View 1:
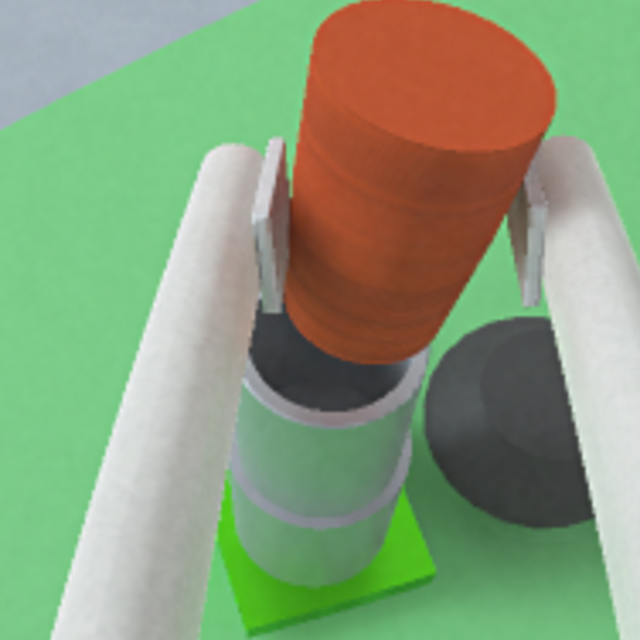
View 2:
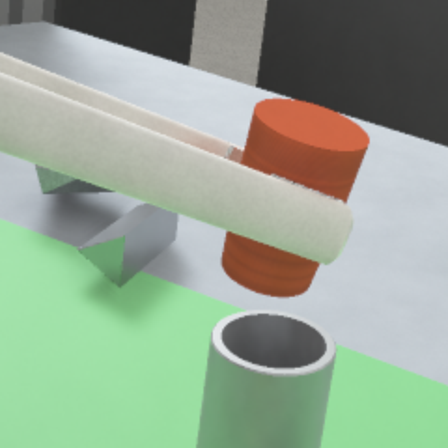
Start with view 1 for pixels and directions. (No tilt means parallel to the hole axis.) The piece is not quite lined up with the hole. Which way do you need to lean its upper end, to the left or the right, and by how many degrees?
To the left, 6°
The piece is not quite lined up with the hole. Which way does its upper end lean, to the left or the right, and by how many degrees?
To the right, 6°
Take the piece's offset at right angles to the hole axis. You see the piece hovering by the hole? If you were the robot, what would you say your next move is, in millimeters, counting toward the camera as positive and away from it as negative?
-5.5 mm
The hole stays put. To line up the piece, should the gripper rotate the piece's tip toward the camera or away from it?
Rotate the tip 7° away from the camera.
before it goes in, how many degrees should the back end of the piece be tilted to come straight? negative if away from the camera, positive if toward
+7°
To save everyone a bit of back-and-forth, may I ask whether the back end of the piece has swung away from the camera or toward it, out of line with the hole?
Away
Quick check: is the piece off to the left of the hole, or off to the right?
It's off to the right.
